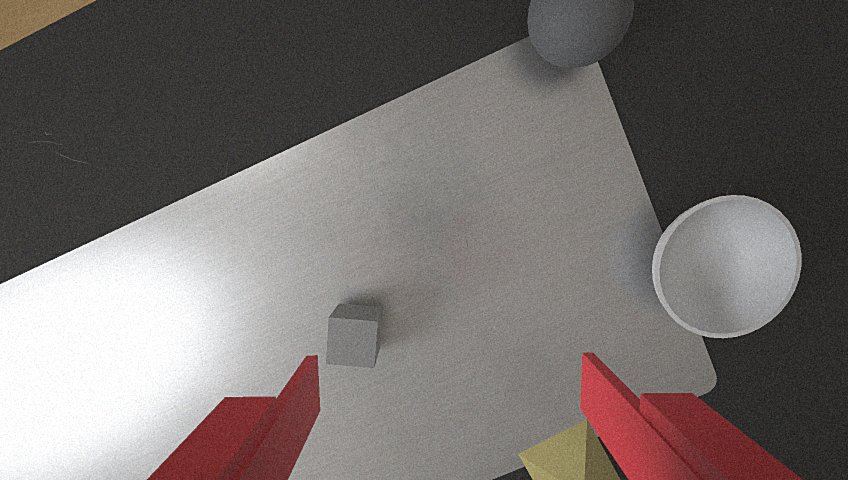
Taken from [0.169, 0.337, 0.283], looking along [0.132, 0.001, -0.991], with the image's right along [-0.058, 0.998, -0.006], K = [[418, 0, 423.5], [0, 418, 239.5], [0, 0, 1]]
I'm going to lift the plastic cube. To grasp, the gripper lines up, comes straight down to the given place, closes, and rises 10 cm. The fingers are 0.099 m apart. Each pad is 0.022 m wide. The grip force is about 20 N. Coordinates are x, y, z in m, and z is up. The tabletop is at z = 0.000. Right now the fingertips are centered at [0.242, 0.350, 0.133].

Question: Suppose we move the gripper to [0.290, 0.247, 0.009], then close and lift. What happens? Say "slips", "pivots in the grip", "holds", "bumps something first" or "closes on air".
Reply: bumps something first

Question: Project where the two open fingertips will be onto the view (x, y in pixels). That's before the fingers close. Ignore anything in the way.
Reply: [214, 354] and [358, 353]

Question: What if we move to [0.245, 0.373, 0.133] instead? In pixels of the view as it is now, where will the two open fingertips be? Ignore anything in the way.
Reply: [381, 392] and [641, 389]

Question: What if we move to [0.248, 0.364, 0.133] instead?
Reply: [356, 397] and [615, 395]

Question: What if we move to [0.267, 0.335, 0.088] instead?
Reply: [311, 385] and [512, 384]

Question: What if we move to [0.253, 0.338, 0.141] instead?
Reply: [281, 417] and [553, 415]
